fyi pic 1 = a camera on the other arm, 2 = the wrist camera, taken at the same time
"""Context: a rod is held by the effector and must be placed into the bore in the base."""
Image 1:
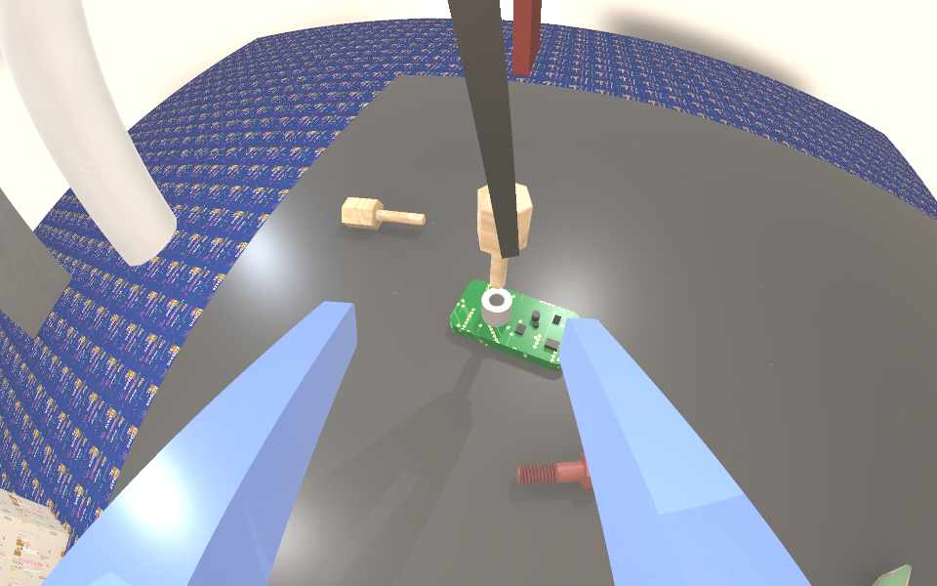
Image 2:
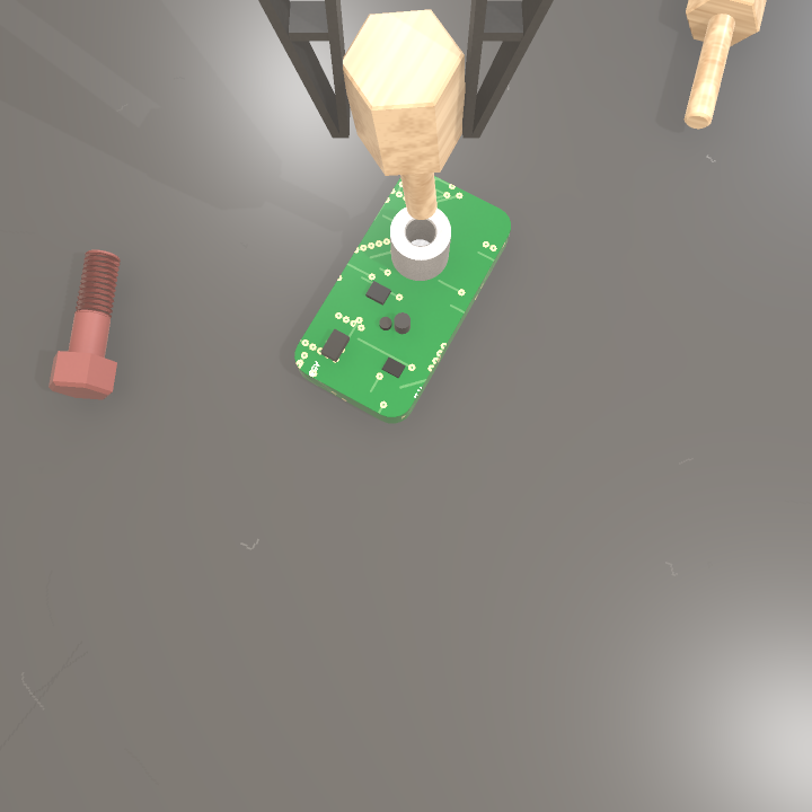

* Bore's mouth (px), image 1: (496, 299)
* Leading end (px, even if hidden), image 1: (497, 283)
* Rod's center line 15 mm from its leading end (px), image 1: (498, 266)
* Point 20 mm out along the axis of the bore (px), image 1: (497, 276)
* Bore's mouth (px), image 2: (420, 231)
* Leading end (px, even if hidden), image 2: (421, 207)
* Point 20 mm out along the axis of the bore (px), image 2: (421, 196)
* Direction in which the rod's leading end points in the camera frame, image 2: [0.08, 0.21, 0.97]
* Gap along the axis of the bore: 14.2 mm
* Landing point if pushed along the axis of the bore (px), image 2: (420, 231)
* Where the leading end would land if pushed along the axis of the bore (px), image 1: (496, 299)
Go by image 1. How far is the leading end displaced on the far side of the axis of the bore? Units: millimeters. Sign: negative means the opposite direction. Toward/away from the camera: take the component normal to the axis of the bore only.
0.1
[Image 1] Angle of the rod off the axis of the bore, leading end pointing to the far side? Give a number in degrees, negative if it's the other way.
4
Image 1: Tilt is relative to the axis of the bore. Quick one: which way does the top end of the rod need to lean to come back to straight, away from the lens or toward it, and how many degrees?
Away from the lens, 4°
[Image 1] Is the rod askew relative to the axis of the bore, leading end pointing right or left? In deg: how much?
2° left
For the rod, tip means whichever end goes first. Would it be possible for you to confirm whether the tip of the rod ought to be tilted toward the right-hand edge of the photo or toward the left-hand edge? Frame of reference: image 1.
It ought to be tilted toward the right-hand edge.
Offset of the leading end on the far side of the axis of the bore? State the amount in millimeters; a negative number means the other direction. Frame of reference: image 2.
0.1
